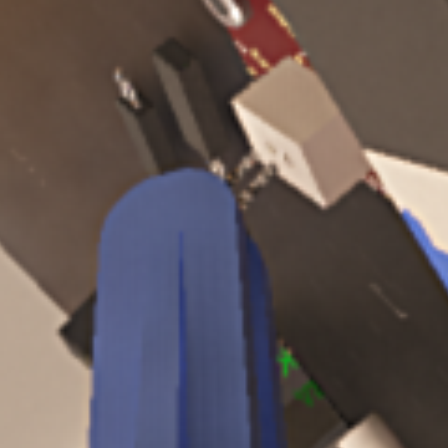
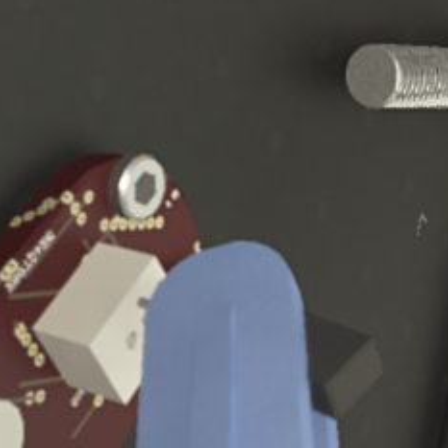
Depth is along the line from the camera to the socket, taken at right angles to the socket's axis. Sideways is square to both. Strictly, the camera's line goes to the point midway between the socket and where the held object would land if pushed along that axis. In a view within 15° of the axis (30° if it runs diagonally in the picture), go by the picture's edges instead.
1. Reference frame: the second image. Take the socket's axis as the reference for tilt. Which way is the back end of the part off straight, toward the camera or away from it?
Toward the camera, by 6.9°.

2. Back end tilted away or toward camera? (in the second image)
toward

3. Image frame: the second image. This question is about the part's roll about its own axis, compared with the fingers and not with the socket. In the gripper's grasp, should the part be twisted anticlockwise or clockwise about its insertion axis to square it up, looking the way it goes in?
Anticlockwise

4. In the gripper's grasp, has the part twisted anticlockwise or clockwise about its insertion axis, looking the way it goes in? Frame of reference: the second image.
Clockwise

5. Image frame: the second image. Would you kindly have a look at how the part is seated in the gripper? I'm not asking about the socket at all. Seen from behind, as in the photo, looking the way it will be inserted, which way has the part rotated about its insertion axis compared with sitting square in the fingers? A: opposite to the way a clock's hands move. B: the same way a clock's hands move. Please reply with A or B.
B

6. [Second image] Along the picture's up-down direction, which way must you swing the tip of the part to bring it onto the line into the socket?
Downward

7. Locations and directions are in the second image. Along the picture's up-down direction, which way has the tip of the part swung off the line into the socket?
Upward

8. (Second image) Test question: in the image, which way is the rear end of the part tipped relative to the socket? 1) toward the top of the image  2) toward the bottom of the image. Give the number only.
2

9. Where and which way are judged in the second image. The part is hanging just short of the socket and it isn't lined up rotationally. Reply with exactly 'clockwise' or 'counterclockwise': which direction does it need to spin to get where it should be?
counterclockwise

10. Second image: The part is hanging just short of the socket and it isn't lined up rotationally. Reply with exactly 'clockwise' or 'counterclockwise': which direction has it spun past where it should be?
clockwise

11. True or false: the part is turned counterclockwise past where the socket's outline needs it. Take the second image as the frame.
False

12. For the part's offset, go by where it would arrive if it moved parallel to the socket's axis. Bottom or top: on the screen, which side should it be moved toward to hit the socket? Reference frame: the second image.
bottom
